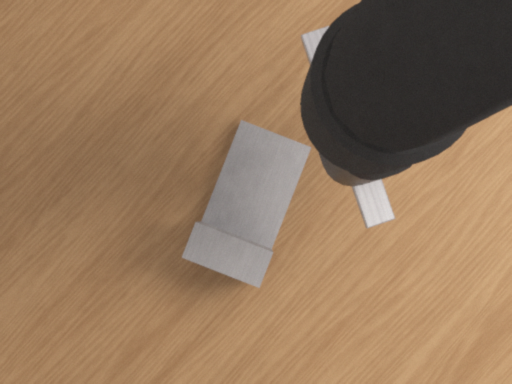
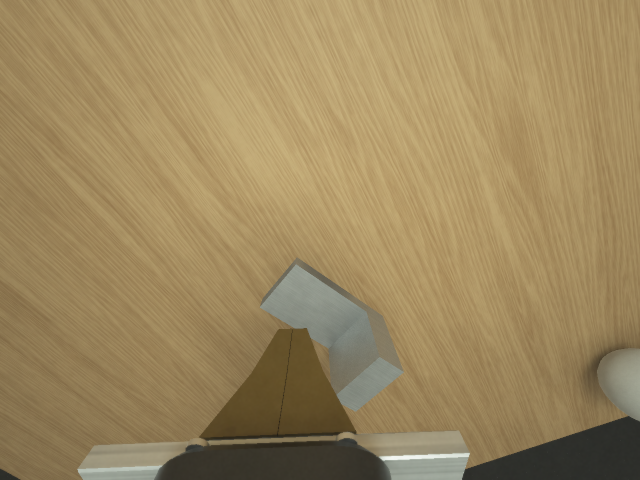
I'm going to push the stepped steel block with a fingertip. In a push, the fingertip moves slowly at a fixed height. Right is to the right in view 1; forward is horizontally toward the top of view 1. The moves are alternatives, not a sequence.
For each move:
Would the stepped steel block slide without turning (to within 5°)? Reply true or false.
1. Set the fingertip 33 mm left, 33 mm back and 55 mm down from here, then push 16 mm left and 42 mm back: false
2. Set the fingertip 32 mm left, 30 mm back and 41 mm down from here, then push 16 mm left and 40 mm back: false
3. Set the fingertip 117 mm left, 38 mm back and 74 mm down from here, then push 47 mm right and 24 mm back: false
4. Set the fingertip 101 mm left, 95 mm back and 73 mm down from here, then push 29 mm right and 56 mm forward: false
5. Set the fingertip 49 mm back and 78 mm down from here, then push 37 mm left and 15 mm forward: false
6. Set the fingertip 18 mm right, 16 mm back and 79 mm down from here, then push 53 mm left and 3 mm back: false
